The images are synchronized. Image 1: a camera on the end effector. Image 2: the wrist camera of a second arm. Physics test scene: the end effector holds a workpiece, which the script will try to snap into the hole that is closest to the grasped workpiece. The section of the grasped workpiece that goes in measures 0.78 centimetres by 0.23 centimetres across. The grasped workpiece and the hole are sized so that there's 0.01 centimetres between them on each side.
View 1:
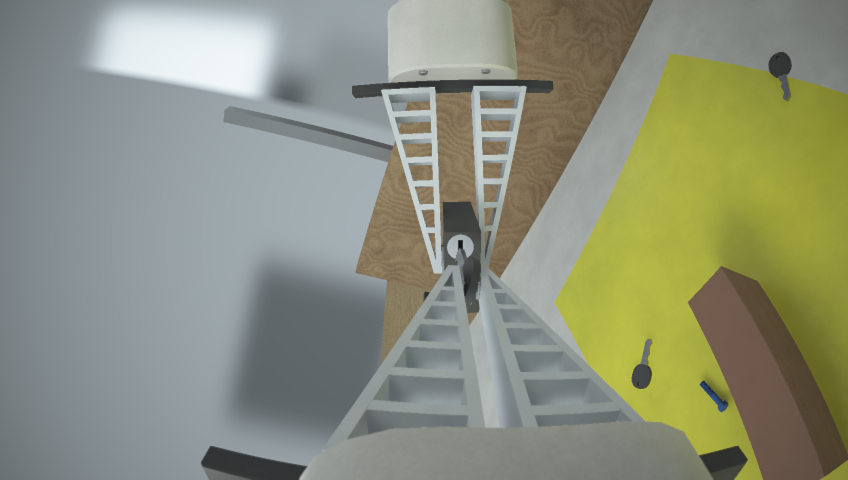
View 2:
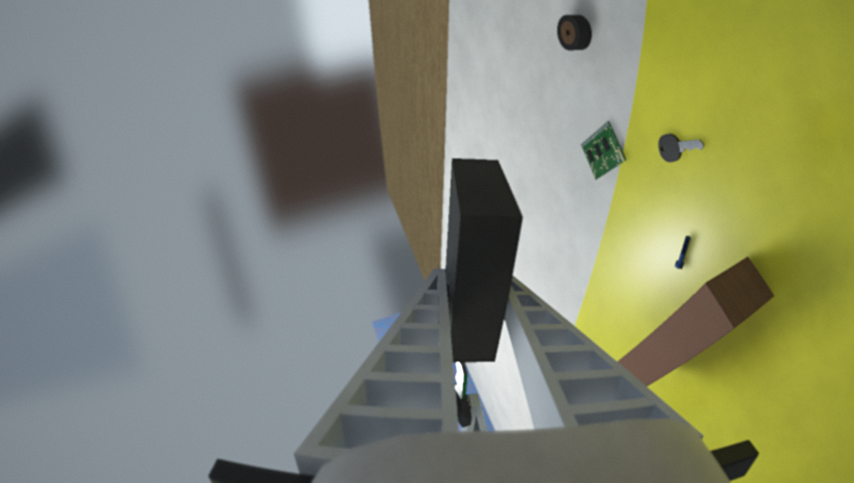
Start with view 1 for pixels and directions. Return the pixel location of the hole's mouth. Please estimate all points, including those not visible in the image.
(460, 247)

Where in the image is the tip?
(459, 253)

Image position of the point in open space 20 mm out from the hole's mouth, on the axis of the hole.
(462, 261)

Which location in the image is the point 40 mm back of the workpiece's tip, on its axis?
(469, 289)

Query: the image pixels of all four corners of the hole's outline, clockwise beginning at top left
(458, 240), (462, 239), (462, 254), (458, 254)

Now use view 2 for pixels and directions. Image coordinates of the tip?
(462, 363)

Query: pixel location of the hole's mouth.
(467, 347)

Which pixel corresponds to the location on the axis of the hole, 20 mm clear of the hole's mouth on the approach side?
(463, 376)

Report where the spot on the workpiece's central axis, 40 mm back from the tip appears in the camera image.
(459, 412)

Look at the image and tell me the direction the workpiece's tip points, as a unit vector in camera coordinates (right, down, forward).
[-0.02, -0.84, -0.55]

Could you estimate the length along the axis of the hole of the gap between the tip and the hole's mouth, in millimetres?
10.0 mm

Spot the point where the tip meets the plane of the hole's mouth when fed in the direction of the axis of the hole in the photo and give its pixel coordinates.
(464, 348)

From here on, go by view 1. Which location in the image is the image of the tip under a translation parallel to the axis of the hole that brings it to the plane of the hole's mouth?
(457, 246)

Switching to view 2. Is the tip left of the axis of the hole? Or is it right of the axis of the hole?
left

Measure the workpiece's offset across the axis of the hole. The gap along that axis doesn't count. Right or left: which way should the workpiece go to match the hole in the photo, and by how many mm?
Right, 1.2 mm

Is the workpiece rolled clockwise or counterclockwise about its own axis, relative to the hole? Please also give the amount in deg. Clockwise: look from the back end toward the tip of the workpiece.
clockwise, 19°

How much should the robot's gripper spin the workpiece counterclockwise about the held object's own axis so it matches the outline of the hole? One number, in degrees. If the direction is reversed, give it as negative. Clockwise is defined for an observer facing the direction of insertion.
19

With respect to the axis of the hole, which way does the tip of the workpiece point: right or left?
left

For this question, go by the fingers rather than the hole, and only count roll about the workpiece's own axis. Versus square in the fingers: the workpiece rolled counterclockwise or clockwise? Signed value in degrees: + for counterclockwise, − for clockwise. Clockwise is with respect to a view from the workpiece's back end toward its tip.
-14

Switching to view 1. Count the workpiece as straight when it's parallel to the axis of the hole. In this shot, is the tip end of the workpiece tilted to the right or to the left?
It's tilted to the left.
